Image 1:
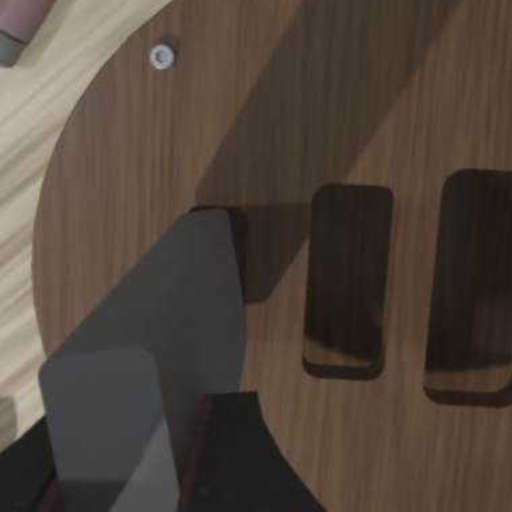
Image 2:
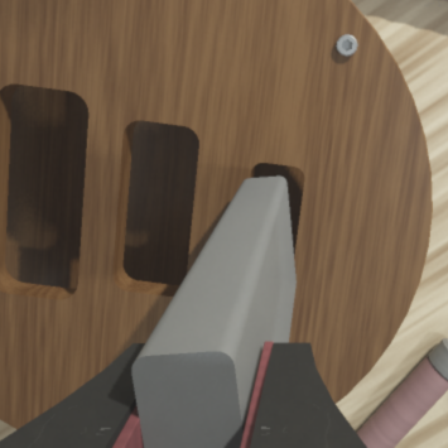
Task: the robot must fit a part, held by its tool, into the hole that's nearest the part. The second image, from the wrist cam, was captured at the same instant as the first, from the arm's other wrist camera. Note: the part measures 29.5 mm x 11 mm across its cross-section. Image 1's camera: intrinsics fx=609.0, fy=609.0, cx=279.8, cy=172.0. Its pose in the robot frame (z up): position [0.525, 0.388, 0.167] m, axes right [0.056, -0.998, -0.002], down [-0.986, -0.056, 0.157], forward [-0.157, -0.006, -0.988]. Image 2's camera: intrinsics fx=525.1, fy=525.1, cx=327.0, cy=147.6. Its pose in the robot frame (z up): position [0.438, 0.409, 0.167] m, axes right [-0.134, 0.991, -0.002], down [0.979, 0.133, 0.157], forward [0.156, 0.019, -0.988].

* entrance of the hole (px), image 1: (214, 277)
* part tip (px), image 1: (213, 278)
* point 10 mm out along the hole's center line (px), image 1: (209, 293)
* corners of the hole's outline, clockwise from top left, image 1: (186, 204), (249, 207), (242, 347), (181, 344)
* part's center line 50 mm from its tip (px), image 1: (168, 387)
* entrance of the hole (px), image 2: (271, 226)
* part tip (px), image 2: (269, 235)
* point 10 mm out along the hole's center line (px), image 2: (267, 239)
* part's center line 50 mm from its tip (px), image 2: (234, 352)
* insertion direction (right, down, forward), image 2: [0.00, -0.16, 0.99]
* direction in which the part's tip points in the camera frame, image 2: [0.00, -0.20, 0.98]
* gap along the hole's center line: 4 mm
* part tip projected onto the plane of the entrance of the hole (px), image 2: (271, 230)
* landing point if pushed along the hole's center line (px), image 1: (215, 272)
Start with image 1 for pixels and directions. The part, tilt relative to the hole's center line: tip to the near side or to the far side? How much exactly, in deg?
far side, 2°
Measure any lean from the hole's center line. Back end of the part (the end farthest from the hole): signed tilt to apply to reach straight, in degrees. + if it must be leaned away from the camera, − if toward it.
2°
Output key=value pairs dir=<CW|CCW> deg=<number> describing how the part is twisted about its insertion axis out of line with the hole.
dir=CCW deg=12
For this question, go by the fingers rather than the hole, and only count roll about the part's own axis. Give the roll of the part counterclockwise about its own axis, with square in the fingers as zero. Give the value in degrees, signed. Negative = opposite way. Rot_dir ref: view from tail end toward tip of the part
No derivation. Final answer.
4
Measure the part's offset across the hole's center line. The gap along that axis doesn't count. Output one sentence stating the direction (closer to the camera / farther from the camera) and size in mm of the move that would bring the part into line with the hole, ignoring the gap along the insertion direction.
Move it 1 mm farther from the camera.
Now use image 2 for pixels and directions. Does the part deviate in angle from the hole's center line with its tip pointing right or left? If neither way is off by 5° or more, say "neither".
neither
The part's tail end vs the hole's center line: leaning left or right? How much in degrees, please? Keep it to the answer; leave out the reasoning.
right, 1°
